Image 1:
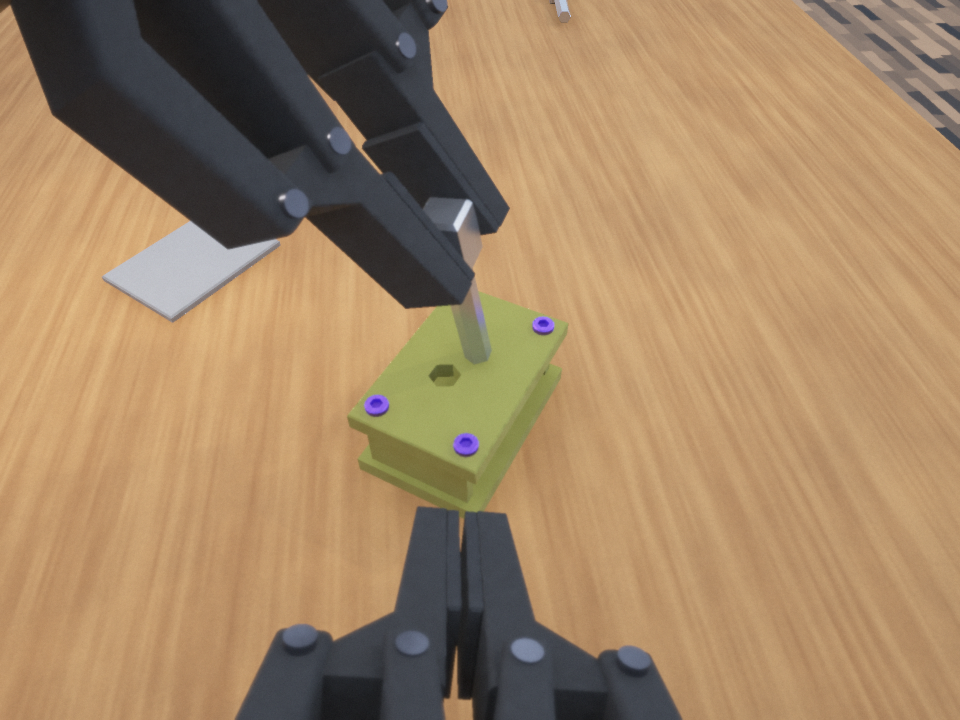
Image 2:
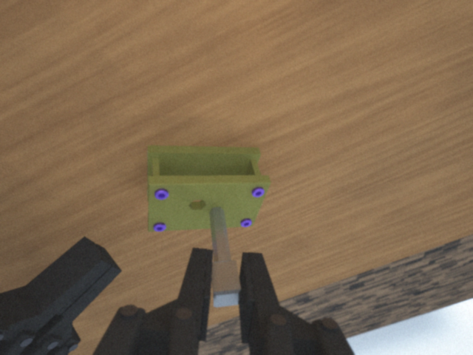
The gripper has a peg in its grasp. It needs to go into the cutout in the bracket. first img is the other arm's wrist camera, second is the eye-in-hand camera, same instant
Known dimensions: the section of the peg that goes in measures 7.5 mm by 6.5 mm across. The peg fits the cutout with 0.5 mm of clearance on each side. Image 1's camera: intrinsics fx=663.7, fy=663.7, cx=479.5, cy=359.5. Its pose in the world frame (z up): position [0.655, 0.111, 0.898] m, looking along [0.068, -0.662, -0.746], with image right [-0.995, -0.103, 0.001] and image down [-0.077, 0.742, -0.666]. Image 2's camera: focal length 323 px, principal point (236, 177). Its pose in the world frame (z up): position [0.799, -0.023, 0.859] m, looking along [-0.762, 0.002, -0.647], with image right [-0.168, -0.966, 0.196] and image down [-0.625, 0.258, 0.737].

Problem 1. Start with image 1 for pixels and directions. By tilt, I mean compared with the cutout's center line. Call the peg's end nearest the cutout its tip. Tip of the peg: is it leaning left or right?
Right.
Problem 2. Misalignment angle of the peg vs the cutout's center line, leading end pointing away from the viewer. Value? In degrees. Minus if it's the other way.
0.7
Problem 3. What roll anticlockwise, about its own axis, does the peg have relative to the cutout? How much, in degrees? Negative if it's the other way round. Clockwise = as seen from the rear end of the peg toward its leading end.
9.4
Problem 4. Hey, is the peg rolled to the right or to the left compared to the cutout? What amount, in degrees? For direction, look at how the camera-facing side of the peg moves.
Right, 9.4°
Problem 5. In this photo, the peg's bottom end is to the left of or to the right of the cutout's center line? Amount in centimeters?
Right, 0.9 cm
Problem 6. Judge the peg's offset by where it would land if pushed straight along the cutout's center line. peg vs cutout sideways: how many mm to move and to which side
9 mm, left
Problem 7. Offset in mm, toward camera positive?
-6 mm
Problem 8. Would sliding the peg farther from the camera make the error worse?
Yes
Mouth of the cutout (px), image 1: (444, 375)
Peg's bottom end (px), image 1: (478, 354)
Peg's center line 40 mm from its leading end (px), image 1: (449, 238)
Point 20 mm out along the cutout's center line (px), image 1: (441, 321)
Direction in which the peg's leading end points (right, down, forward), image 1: [0.16, 0.64, 0.75]
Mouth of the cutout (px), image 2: (197, 205)
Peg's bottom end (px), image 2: (216, 211)
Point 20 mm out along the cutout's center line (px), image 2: (202, 241)
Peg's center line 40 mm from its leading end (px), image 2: (225, 282)
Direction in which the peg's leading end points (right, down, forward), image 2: [-0.13, -0.63, 0.76]
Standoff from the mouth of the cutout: 0.1 cm
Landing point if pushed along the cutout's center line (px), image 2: (216, 210)
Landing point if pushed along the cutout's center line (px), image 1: (478, 356)
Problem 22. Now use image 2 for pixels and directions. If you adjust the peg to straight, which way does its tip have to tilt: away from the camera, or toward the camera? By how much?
Toward the camera, 8.9 degrees
